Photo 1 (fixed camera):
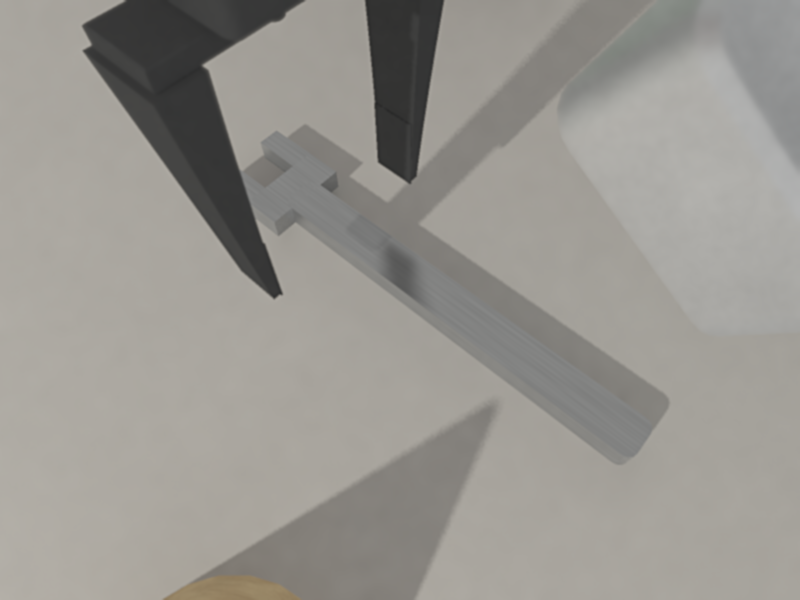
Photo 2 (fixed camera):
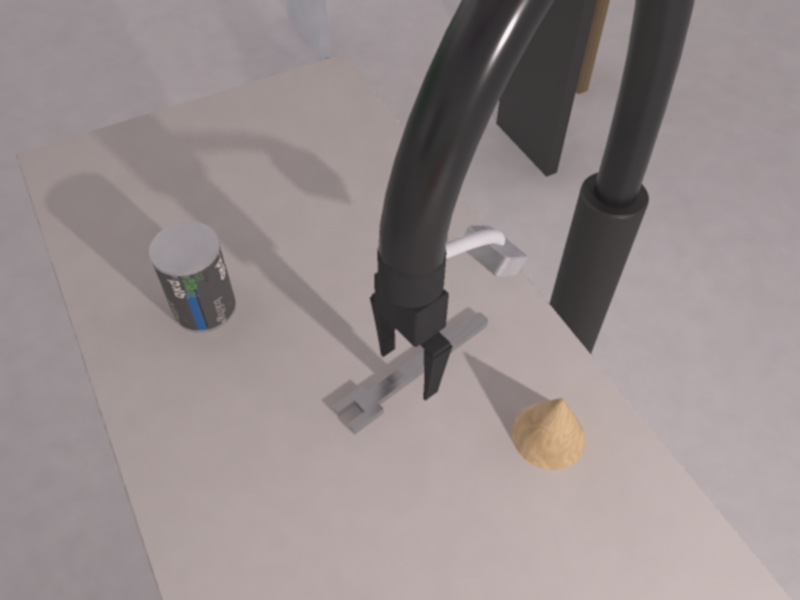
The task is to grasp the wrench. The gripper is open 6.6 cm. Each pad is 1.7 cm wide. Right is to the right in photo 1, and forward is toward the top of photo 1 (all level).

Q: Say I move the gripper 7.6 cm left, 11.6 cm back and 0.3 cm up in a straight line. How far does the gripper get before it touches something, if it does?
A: All the way
